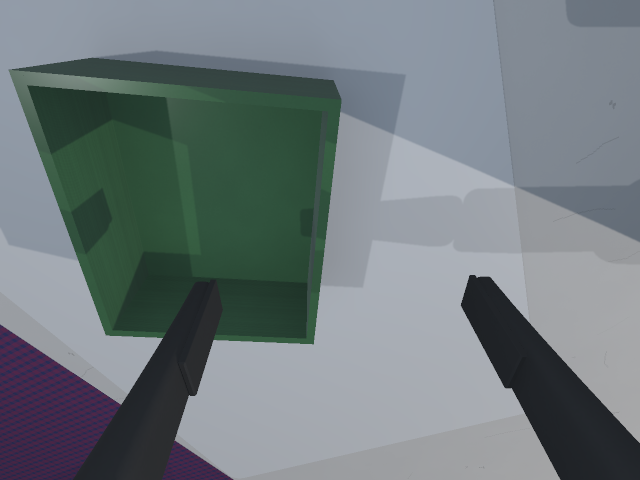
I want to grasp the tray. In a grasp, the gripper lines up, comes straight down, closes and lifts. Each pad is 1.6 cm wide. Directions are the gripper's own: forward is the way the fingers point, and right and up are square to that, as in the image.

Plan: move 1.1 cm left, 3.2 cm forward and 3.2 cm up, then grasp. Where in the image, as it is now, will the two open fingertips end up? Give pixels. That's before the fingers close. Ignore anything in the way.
[199, 187] and [428, 184]

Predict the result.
It's held firmly, and lifts cleanly.

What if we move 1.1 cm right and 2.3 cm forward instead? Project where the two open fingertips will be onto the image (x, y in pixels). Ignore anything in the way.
[256, 260] and [469, 256]

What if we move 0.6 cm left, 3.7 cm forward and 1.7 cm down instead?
[230, 270] and [419, 267]

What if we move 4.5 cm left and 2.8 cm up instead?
[78, 237] and [356, 233]

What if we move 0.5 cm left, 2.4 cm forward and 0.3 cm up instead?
[219, 254] and [433, 250]

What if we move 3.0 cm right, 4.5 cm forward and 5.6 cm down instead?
[302, 313] and [464, 310]

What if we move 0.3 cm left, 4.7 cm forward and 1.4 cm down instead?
[238, 255] and [419, 252]
